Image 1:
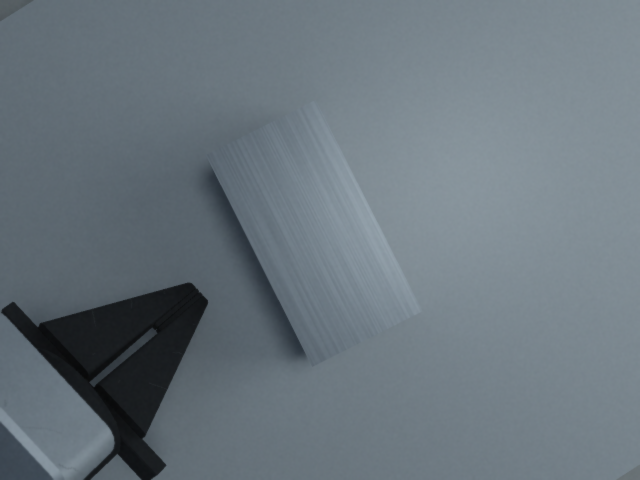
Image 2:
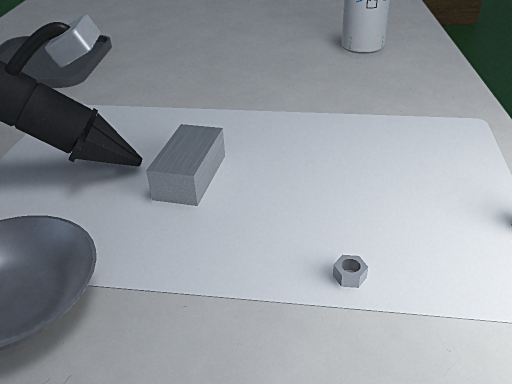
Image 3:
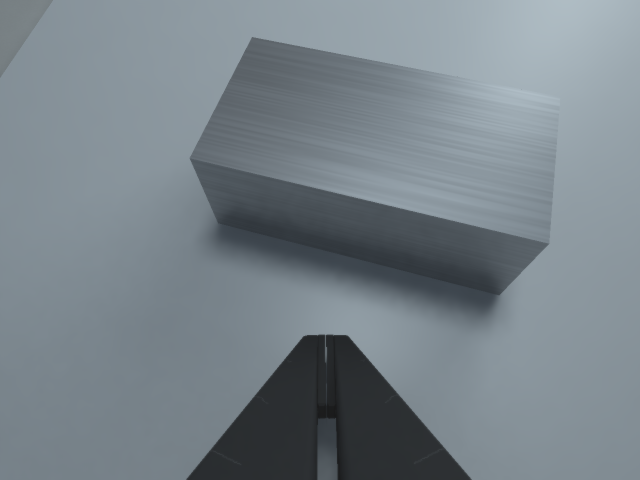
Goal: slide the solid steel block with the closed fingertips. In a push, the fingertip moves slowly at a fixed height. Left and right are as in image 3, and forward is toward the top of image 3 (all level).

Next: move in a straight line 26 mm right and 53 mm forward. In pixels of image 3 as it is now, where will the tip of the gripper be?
[400, 188]

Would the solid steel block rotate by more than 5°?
Yes
